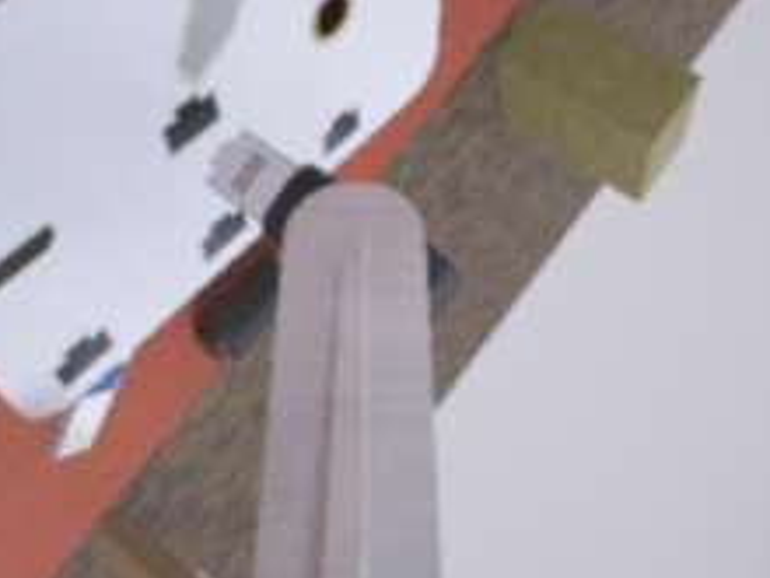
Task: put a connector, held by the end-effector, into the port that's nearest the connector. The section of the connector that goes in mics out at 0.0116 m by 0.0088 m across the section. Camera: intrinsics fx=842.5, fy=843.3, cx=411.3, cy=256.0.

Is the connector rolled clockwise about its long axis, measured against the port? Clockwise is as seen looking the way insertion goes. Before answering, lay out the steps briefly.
Across its tip, its midline runs from [212, 187] to [250, 133]
Matched to the port, that would run from [207, 180] to [254, 141]
So it's rolled about 26° counterclockwise
So: No
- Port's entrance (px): [192, 124]
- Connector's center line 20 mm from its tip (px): [315, 219]
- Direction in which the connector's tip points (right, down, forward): [-0.78, -0.53, 0.33]
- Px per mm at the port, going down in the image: 5.5
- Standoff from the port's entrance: 11.7 mm
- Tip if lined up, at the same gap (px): [237, 155]
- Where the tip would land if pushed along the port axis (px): [185, 128]
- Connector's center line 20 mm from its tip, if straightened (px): [315, 219]
